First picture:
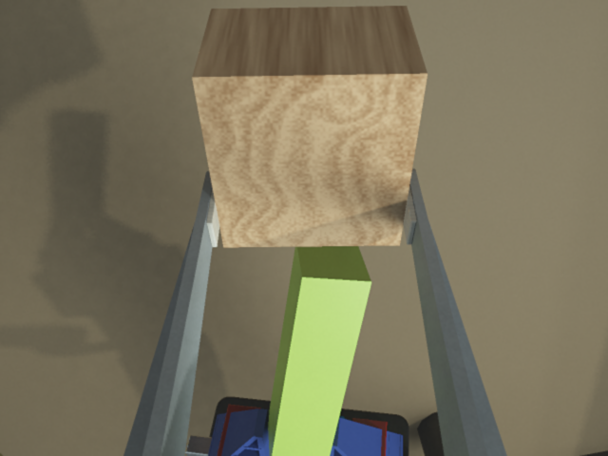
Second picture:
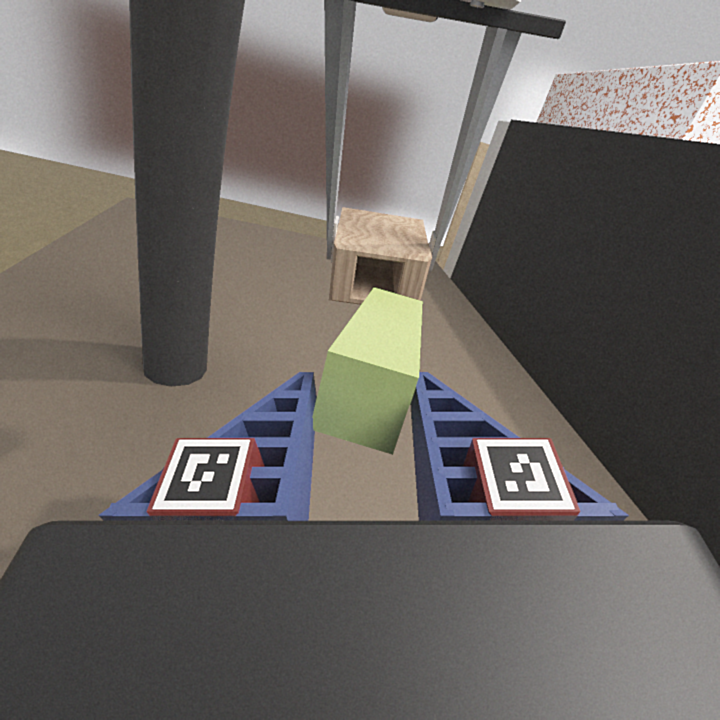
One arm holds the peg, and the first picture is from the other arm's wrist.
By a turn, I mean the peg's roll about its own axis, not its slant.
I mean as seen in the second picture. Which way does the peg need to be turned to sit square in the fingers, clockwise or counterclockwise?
Counterclockwise
